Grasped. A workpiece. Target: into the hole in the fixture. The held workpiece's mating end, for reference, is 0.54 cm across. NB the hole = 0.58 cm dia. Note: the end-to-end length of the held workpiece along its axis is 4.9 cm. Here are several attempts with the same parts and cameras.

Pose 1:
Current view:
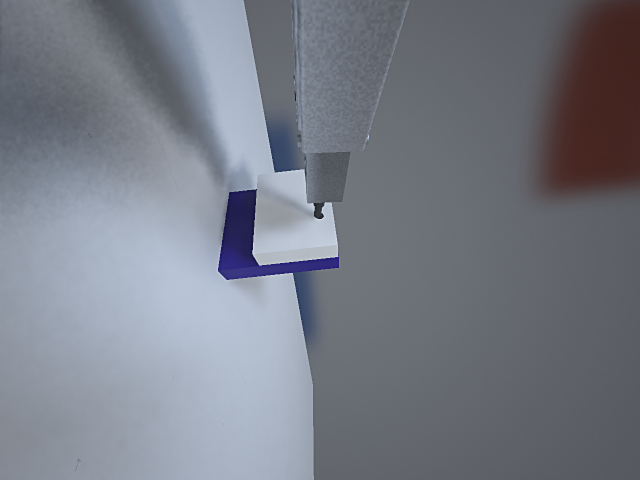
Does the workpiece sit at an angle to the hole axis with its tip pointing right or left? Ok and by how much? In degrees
8° left
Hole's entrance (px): (319, 215)
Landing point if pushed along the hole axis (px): (317, 216)
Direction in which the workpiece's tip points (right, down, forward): [-0.08, 0.48, 0.87]

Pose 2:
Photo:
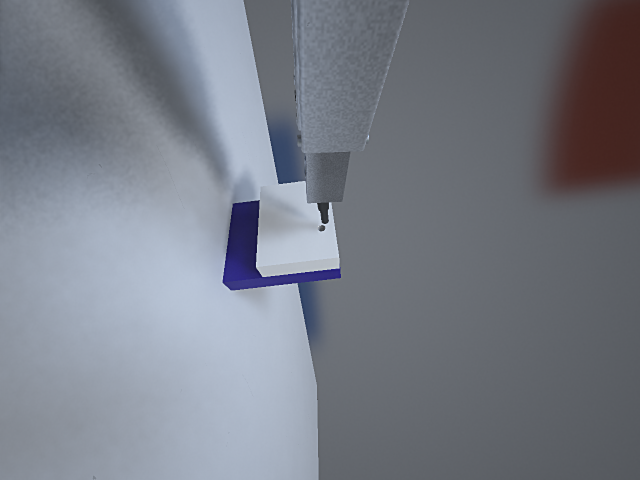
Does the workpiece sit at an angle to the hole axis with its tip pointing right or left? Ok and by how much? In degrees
0°
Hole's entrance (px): (321, 228)
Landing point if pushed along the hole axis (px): (325, 227)
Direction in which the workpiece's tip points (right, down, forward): [0.09, 0.58, 0.81]

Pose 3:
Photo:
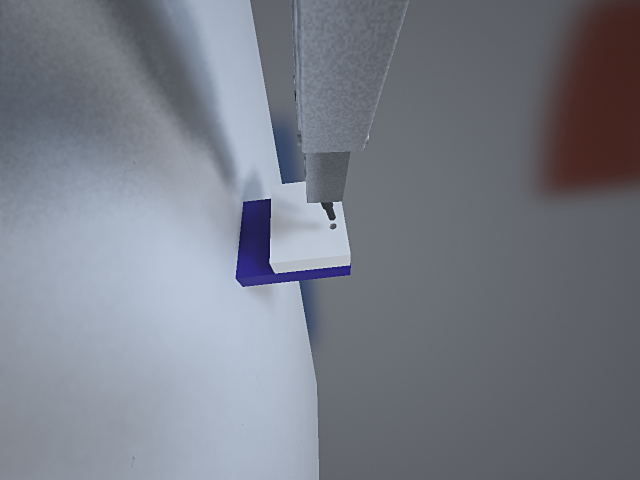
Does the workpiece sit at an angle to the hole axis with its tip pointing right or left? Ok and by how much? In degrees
11° right
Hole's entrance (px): (332, 226)
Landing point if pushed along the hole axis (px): (332, 227)
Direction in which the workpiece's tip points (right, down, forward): [0.26, 0.51, 0.82]
